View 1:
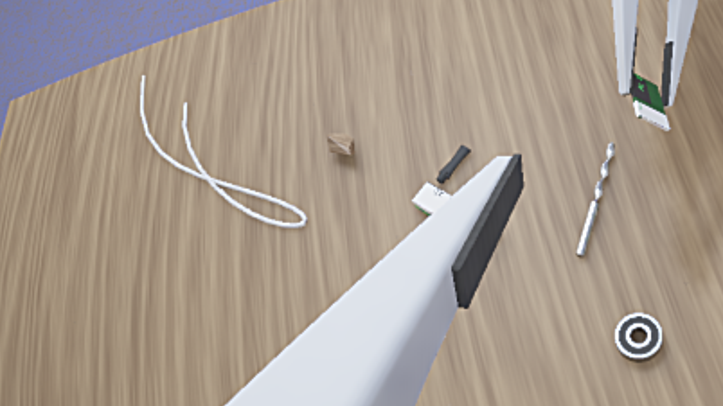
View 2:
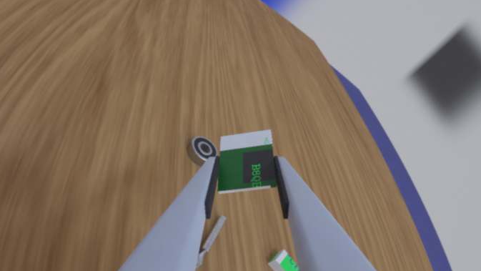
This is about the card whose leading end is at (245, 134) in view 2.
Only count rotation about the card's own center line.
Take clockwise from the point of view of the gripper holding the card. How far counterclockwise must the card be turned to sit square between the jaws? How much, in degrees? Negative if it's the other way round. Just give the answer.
-10
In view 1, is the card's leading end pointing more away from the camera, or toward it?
Toward
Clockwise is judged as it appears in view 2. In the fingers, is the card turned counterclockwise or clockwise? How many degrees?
10° counterclockwise
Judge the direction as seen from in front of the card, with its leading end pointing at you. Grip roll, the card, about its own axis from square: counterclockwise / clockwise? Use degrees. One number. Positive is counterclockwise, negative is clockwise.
-10
